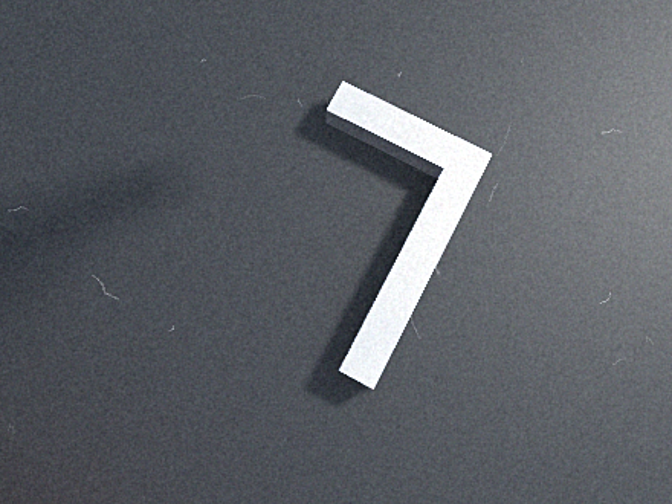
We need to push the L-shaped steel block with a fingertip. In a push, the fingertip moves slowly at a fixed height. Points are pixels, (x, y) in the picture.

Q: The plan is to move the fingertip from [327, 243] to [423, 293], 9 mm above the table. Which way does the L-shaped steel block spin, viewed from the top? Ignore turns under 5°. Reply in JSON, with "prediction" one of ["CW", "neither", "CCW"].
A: {"prediction": "CCW"}
